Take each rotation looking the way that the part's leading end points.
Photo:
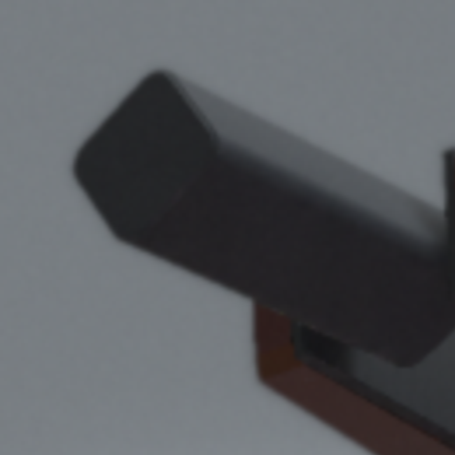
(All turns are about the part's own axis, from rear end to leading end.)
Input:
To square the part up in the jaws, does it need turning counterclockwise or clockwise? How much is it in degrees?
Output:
Counterclockwise, 28°
